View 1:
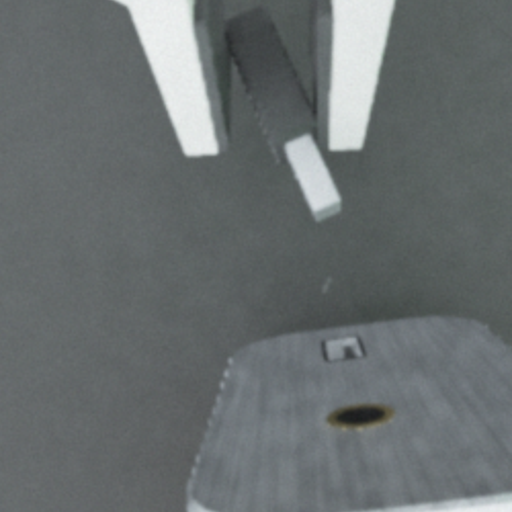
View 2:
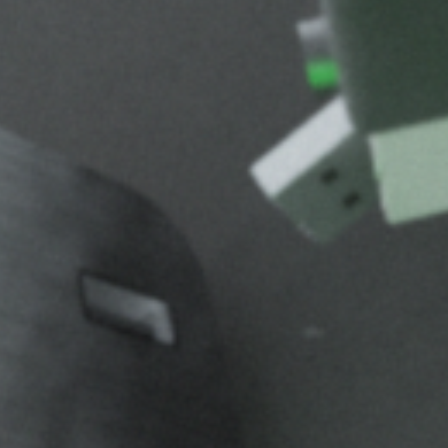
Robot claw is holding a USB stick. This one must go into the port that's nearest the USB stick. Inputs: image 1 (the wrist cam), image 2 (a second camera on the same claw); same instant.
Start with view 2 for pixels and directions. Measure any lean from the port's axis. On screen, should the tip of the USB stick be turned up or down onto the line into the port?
up

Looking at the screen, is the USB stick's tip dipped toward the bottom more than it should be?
Yes

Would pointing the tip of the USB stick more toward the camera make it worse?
Yes
